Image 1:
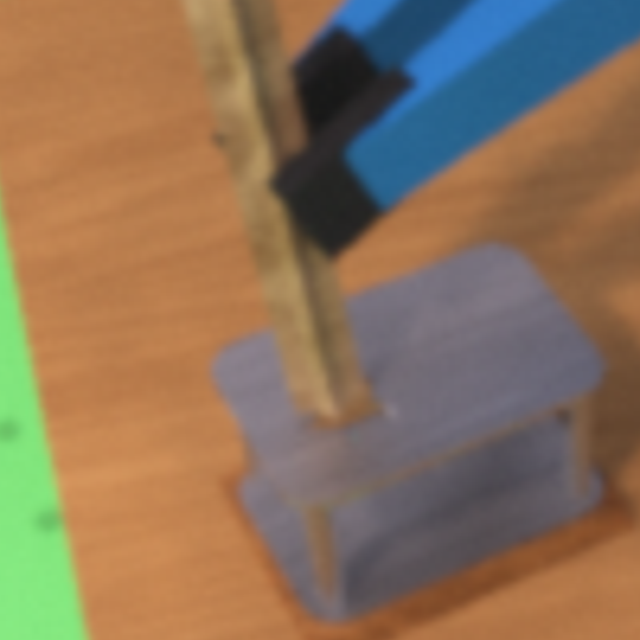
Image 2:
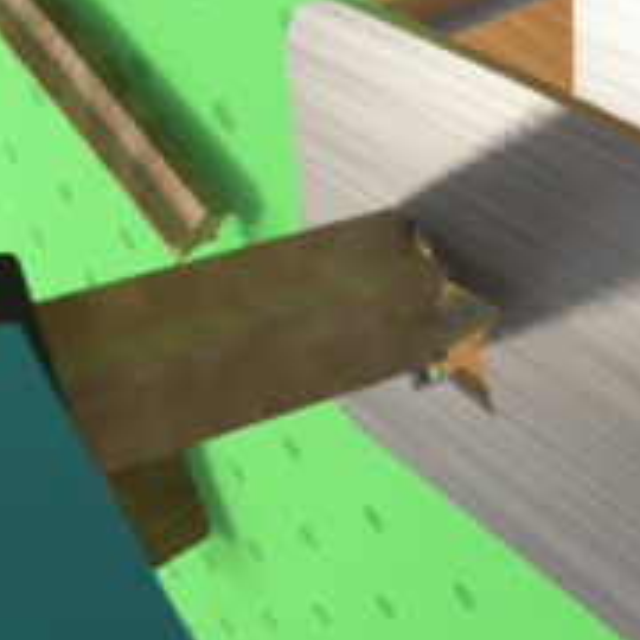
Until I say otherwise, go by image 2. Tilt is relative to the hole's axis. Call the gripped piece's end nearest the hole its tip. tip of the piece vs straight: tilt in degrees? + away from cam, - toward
+6°
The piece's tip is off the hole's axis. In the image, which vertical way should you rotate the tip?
Up
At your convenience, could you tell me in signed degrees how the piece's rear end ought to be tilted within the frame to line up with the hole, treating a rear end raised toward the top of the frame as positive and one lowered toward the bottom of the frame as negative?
-8°
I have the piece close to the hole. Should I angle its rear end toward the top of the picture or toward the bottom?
Bottom
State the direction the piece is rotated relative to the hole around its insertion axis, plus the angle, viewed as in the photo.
counterclockwise, 6°
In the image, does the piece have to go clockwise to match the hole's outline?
Yes.
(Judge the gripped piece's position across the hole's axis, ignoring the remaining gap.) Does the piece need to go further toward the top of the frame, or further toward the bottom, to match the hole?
Further toward the bottom
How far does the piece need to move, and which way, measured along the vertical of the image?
3 mm toward the bottom
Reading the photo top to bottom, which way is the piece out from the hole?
Toward the top
